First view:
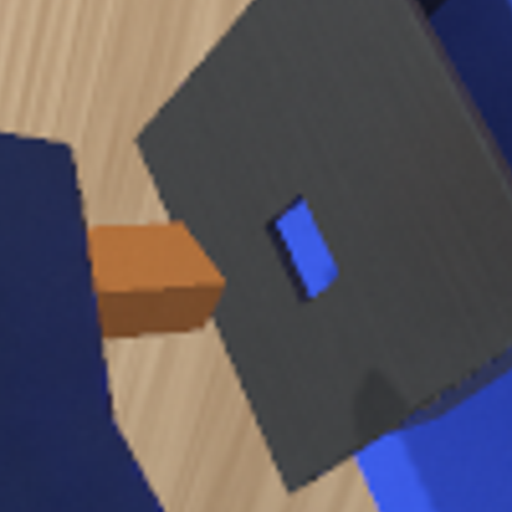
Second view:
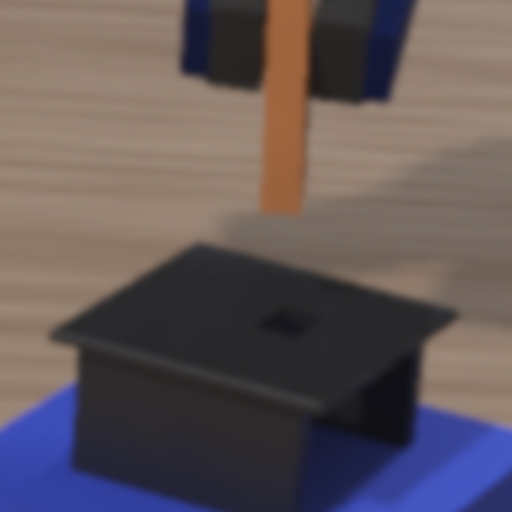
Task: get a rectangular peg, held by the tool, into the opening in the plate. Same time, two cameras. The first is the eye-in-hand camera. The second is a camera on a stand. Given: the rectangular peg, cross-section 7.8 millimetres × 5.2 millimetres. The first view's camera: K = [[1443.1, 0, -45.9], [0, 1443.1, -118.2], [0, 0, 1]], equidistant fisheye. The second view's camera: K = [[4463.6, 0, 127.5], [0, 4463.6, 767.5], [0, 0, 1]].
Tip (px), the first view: (192, 275)
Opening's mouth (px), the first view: (300, 250)
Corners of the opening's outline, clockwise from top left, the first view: (264, 225), (299, 192), (339, 275), (301, 306)
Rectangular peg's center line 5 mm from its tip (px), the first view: (142, 279)
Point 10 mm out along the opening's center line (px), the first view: (216, 266)
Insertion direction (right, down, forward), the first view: [0.87, 0.01, 0.49]
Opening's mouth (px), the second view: (289, 322)
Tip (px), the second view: (282, 201)
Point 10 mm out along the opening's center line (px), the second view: (296, 251)
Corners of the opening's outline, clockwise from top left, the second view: (254, 326), (284, 306), (325, 317), (295, 337)
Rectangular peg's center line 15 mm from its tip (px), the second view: (287, 96)
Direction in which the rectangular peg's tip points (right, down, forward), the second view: [-0.02, 0.84, 0.54]
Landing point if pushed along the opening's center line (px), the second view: (273, 311)
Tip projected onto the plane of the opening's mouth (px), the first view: (329, 248)
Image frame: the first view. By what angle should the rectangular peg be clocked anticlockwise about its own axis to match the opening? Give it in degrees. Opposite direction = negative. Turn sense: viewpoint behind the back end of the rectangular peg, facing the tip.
-22
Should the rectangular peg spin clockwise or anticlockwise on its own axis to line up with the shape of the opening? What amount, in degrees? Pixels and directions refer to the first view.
22° clockwise
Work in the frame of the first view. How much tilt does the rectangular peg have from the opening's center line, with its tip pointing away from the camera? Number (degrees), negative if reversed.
-2
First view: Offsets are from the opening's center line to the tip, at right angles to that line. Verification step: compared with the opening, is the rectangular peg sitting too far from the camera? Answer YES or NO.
NO
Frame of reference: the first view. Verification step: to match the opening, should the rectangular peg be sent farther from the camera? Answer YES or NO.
YES
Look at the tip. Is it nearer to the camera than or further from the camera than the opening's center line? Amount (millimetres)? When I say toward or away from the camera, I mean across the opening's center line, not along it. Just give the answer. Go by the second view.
3 mm further
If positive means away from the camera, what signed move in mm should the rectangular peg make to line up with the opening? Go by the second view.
-3 mm
